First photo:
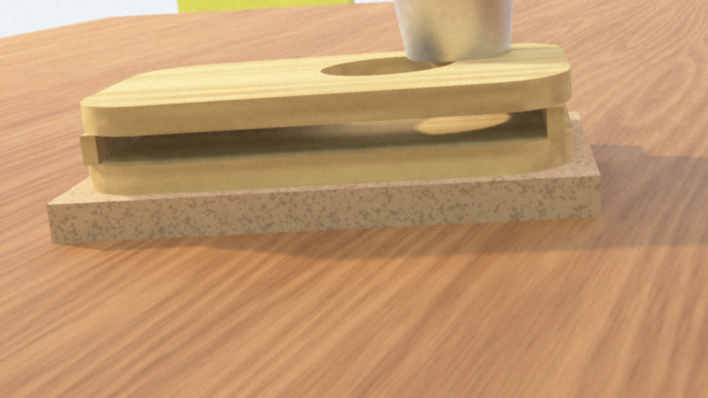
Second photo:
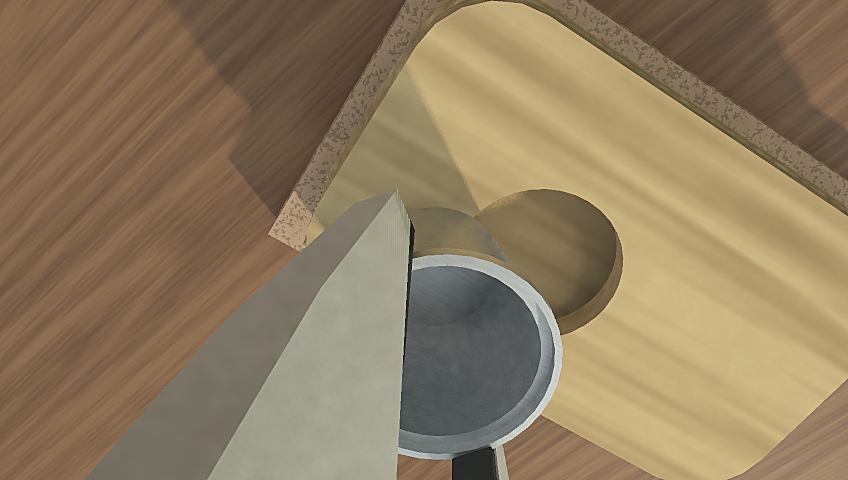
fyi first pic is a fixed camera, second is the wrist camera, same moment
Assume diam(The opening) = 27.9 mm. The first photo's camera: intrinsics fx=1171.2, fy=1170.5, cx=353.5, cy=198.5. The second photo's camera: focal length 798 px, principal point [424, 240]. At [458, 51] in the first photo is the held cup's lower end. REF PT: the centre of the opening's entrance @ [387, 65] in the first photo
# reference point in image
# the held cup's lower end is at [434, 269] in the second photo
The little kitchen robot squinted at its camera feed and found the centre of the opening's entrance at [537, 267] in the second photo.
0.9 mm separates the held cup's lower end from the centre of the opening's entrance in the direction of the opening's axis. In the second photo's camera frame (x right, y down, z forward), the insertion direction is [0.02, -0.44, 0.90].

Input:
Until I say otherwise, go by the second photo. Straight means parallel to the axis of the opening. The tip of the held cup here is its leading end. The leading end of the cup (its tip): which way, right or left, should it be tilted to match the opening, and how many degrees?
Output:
Right, 3°

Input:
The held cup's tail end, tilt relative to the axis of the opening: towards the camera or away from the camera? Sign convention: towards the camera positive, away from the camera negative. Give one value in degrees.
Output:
2

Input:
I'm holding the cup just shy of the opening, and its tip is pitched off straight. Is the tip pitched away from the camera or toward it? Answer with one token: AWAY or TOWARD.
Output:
AWAY
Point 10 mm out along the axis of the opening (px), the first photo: [384, 16]
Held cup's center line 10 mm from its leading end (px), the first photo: [454, 3]
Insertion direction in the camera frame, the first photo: [0.08, 0.97, 0.23]
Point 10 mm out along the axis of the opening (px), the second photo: [544, 298]
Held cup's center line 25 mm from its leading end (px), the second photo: [441, 350]
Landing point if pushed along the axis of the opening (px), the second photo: [434, 267]
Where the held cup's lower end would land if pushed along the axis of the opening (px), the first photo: [458, 55]
